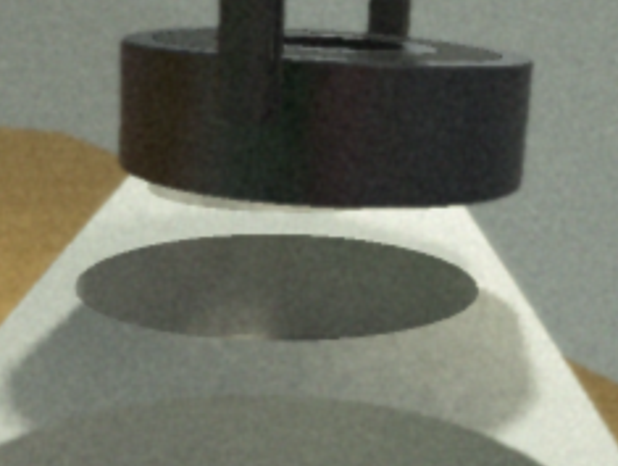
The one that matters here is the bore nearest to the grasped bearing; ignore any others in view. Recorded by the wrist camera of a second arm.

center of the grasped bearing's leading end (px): (320, 163)
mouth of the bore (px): (276, 278)
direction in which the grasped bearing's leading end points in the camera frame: [-0.05, 0.91, 0.42]
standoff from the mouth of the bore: 12 mm
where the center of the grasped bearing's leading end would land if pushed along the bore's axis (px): (318, 271)
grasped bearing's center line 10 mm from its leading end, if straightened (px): (322, 74)
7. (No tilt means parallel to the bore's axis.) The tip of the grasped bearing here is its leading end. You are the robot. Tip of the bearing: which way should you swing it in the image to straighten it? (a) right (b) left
a
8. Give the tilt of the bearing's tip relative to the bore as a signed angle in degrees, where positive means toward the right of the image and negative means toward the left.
-2°
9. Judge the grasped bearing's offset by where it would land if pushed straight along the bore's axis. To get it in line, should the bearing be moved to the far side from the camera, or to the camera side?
To the camera side, 3 mm.
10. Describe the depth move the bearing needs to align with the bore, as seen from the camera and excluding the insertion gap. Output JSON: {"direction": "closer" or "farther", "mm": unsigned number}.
{"direction": "closer", "mm": 3}
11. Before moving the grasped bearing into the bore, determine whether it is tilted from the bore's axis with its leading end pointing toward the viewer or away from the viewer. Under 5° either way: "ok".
ok
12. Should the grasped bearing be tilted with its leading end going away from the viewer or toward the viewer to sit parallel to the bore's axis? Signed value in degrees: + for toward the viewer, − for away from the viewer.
2
